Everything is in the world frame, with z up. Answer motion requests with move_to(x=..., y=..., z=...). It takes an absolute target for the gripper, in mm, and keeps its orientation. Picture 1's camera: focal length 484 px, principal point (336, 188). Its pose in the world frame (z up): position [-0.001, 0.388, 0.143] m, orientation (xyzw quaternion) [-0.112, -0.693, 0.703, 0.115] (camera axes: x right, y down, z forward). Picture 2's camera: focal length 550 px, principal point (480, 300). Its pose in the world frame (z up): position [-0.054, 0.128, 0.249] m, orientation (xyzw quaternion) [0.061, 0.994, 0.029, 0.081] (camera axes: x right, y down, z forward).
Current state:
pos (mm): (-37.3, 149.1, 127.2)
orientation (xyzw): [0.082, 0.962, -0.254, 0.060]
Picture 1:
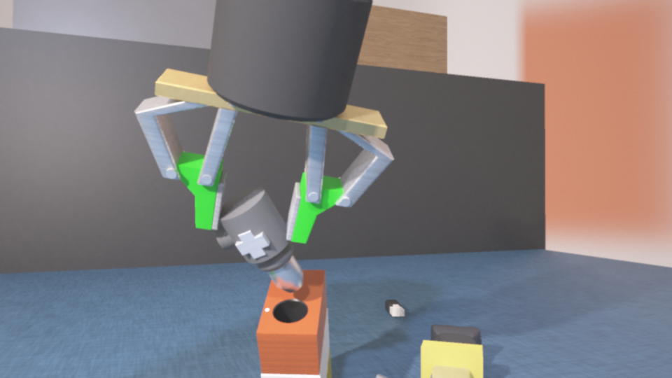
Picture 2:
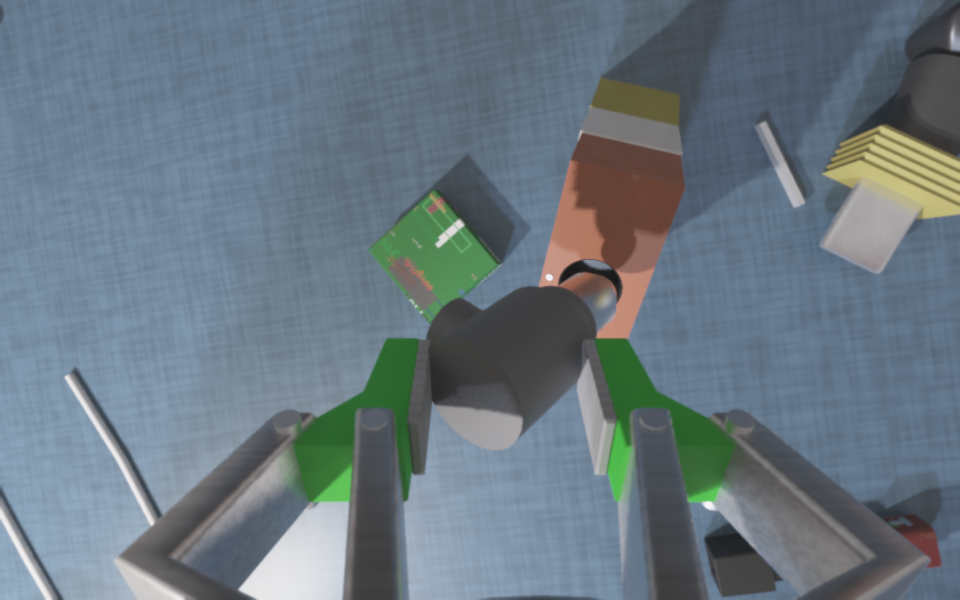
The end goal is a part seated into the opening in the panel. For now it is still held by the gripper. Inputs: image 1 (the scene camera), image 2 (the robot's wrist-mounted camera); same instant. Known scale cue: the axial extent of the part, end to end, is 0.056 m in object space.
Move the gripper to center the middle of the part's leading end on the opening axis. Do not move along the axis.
move_to(x=-33.2, y=153.2, z=124.4)
